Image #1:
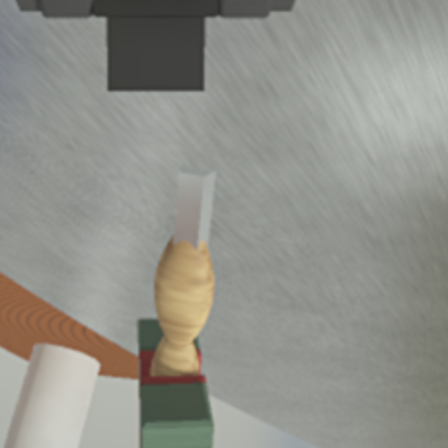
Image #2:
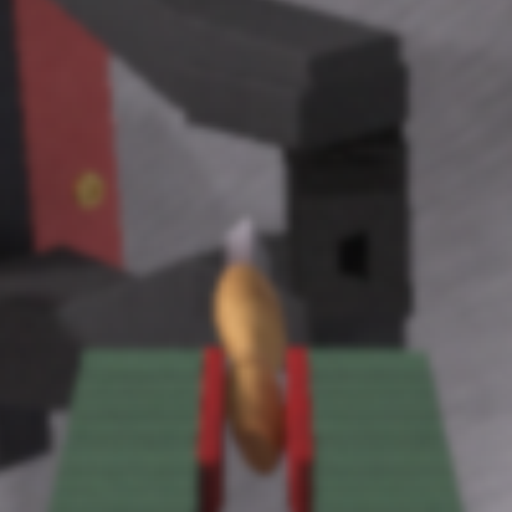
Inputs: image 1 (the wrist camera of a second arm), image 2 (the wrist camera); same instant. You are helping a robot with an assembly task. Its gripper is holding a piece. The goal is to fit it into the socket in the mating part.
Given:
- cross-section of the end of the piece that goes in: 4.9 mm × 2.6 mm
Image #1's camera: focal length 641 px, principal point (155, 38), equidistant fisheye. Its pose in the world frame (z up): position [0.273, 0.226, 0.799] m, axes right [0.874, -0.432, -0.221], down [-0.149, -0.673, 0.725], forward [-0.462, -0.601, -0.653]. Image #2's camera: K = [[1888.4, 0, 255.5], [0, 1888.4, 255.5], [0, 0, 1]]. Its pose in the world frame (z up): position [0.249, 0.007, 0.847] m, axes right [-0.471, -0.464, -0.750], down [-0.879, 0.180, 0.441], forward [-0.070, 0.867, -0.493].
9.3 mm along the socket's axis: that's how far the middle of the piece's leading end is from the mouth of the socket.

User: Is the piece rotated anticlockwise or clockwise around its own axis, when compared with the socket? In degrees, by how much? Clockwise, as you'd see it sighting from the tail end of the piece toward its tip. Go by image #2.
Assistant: 21 deg anticlockwise

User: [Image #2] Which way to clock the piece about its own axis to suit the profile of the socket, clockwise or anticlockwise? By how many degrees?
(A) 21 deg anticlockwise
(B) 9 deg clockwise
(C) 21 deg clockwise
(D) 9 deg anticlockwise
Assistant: C

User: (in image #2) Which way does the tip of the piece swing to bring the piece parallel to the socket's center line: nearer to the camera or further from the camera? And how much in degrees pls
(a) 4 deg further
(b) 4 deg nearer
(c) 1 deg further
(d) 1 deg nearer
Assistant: a

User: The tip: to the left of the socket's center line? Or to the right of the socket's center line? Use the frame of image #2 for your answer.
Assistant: left

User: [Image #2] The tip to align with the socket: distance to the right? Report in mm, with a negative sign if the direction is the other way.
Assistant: 10

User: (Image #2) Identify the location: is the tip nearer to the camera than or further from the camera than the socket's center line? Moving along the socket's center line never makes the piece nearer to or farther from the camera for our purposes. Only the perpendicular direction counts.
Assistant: nearer

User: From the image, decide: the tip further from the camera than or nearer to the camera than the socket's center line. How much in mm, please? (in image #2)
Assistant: 5 mm nearer
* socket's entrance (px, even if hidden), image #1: (155, 82)
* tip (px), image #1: (194, 171)
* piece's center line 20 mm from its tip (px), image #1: (182, 301)
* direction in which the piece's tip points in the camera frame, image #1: [0.06, -0.98, -0.18]
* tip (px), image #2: (247, 243)
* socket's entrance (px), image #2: (353, 256)
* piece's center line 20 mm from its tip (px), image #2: (251, 332)
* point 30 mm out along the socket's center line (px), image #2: (370, 370)
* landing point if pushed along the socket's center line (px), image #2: (247, 213)
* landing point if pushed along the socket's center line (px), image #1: (195, 101)

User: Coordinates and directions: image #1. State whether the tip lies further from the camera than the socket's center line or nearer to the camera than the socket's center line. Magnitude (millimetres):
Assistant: 10 mm nearer
